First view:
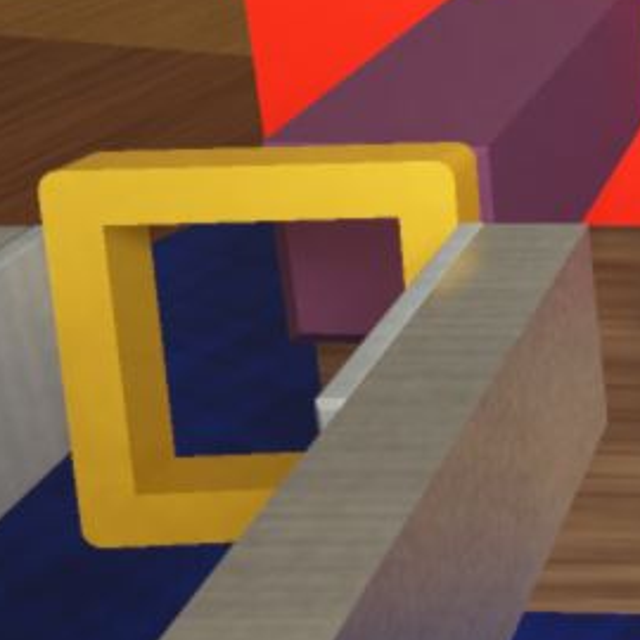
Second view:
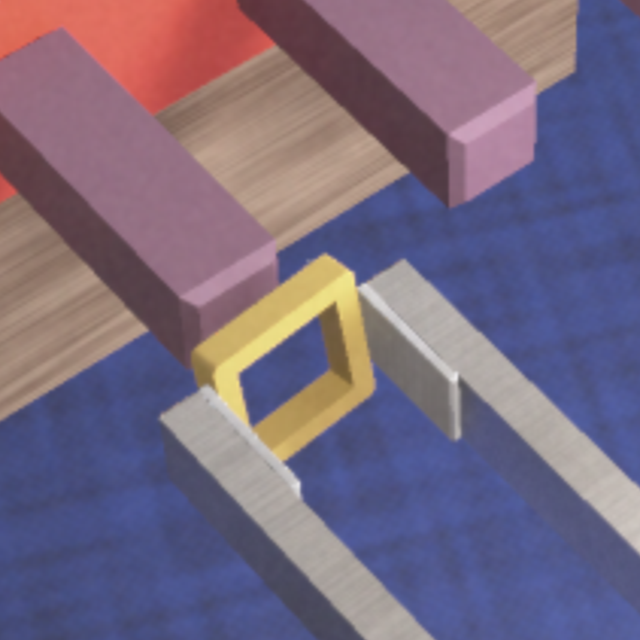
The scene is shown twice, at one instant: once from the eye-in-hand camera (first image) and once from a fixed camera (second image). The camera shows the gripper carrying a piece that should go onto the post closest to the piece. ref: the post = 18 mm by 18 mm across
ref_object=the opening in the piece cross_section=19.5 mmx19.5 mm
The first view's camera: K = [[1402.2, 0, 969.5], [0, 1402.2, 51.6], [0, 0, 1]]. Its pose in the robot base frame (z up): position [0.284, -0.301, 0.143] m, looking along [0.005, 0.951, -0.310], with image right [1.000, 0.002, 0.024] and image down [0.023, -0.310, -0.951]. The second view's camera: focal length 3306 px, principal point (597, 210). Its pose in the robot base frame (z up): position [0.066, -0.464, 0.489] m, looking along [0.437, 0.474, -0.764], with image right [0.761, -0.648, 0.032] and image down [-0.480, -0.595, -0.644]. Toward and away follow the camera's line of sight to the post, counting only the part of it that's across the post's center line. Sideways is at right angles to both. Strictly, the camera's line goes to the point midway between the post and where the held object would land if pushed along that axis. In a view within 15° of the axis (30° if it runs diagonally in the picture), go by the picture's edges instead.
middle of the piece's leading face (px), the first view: (298, 327)
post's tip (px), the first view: (376, 257)
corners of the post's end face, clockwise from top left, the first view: (278, 175), (455, 179), (471, 336), (300, 333)
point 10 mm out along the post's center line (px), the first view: (321, 318)
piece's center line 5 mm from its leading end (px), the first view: (270, 353)
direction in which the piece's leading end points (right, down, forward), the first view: [-0.07, -0.17, 0.98]
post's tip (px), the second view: (238, 313)
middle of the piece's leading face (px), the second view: (272, 362)
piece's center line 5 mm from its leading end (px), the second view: (293, 378)
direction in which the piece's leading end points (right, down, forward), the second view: [-0.70, -0.46, 0.55]
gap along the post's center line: 10 mm
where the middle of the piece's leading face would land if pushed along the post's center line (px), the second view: (231, 319)
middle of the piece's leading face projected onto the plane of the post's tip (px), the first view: (358, 262)
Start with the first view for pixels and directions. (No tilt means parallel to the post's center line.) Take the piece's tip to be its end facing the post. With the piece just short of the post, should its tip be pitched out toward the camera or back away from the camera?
Out toward the camera
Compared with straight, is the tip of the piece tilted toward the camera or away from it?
The tip is tilted 8.9° away from the camera.
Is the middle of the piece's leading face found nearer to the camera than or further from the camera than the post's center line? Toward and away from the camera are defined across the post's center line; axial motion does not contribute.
further
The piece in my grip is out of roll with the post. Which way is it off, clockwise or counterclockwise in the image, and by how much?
Counterclockwise, by 1.7°.
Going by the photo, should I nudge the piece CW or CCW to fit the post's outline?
Nudge it 1.7° CW.
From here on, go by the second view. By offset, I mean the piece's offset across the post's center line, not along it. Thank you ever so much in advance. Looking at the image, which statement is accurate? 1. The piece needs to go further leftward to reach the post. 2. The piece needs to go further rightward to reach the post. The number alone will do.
2
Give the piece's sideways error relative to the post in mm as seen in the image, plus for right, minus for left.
-2 mm
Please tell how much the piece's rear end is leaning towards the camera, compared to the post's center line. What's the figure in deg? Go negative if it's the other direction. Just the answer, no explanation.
6.0
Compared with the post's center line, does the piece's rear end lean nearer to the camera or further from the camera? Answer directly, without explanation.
nearer
